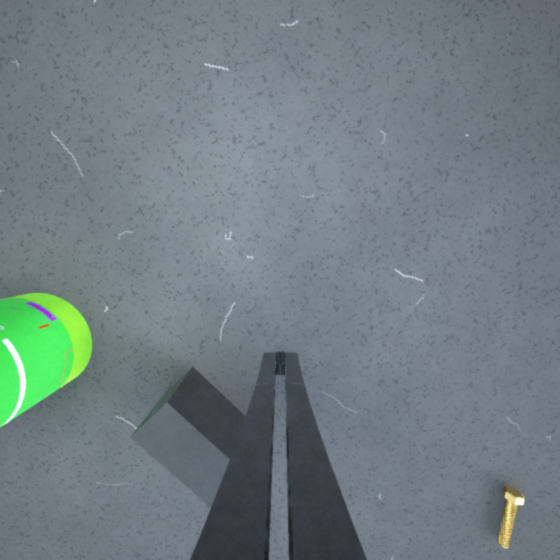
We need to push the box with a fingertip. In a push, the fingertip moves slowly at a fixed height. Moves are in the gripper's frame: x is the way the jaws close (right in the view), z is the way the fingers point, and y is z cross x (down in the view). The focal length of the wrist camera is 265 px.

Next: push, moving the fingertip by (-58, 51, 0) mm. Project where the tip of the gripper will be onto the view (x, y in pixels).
(177, 440)

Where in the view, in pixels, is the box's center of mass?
(206, 435)

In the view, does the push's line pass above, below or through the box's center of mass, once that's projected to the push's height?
Above it

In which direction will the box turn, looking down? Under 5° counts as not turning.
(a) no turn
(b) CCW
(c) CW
b

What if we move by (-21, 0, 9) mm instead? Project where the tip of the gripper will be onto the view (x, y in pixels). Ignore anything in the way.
(243, 350)
